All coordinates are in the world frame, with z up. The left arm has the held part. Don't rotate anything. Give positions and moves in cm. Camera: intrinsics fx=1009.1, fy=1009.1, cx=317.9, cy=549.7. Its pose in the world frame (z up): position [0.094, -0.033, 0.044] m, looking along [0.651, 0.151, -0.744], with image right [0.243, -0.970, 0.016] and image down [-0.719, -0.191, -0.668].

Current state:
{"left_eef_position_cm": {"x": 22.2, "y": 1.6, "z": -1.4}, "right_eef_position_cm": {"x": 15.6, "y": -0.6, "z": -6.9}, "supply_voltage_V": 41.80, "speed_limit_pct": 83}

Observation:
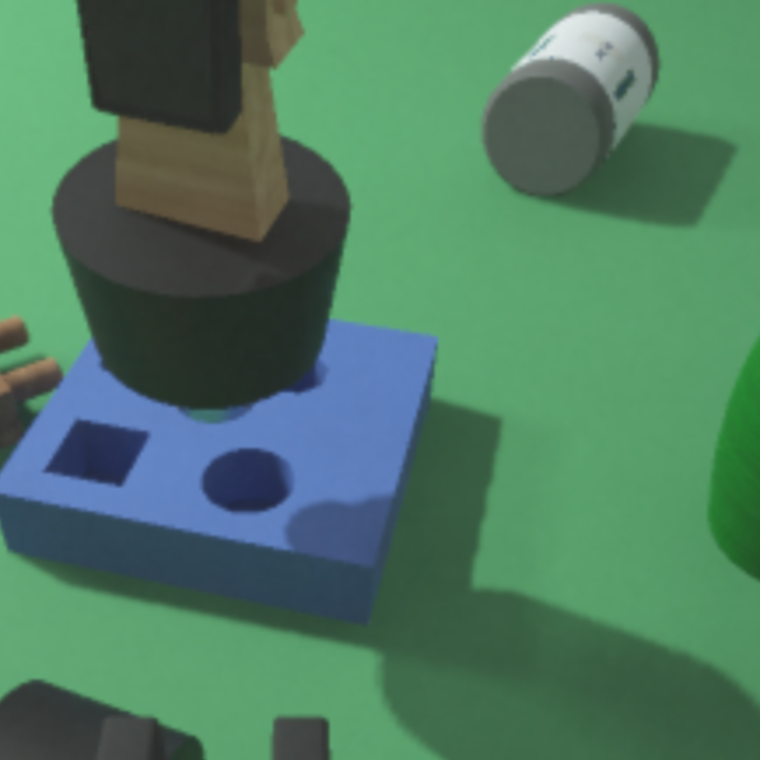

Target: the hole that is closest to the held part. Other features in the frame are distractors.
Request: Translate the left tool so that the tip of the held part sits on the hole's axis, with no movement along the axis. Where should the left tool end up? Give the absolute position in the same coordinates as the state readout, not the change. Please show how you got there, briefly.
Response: Now at {"x": 22.2, "y": 1.6, "z": -1.4}
Move by {"x": 0.2, "y": -0.5, "z": 0.0}
x: 22.2 + 0.2 = 22.4
y: 1.6 - 0.5 = 1.1
z: -1.4 + 0.0 = -1.4
So: {"x": 22.4, "y": 1.1, "z": -1.4}

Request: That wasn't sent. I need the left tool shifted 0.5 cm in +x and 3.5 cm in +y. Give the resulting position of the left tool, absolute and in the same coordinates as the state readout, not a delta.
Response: {"x": 22.7, "y": 5.1, "z": -1.4}

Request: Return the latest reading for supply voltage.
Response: 41.80 V
